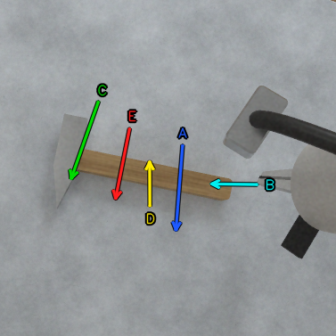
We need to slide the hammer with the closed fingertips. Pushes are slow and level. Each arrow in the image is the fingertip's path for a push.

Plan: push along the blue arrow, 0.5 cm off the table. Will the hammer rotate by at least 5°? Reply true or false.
true
